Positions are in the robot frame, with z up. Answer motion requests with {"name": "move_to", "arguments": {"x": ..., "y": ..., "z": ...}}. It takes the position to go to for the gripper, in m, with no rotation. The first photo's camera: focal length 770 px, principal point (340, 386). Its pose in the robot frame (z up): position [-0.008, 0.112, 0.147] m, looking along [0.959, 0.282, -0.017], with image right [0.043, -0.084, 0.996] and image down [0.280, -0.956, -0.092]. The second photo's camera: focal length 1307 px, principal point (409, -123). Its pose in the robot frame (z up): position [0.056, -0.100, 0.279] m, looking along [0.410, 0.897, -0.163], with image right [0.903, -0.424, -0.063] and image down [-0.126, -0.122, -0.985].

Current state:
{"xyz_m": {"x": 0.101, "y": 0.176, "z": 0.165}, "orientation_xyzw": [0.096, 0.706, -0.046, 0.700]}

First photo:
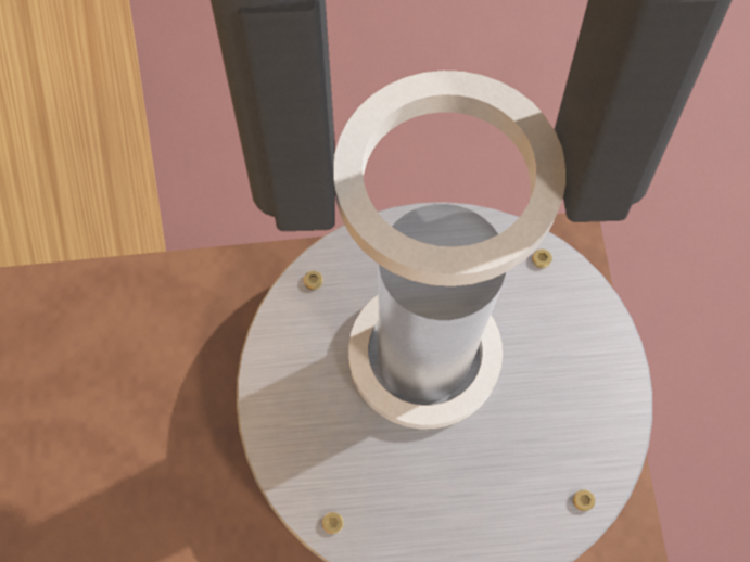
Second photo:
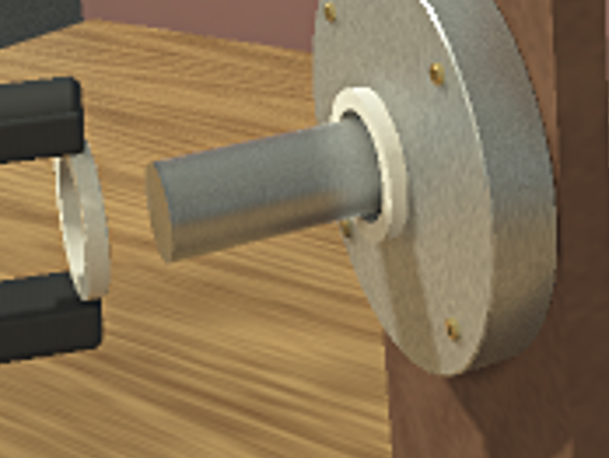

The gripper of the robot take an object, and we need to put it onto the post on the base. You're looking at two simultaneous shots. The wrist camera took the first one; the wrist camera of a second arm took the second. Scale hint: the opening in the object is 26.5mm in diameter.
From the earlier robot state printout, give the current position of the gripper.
{"x": 0.101, "y": 0.176, "z": 0.165}
